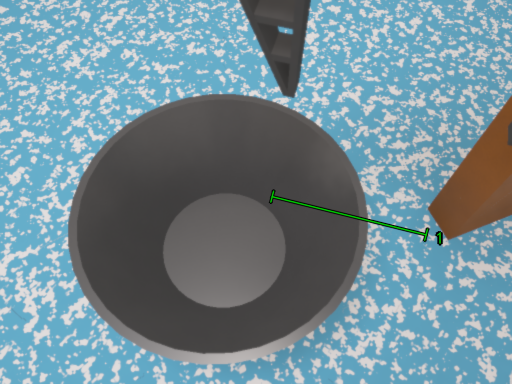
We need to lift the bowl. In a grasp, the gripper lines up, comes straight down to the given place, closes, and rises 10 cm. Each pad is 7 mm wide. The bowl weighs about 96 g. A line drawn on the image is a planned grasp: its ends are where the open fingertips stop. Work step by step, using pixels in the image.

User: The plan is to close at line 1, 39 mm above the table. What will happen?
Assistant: Open fingertips: (272, 196) and (426, 234)
Way in: clear.
The fingers overlap it by 7 mm from their tips.
Width at the pads: 9 mm
Once gripped, the pads press on it about 20° from head-on.
Weight: about 96 g
Center of mass: (222, 233), 57 mm horizontally from the middle of where it's gripped
That's more twist than the pads can resist.
Answer: It swings in the fingers, since they grip too far from its center of mass.
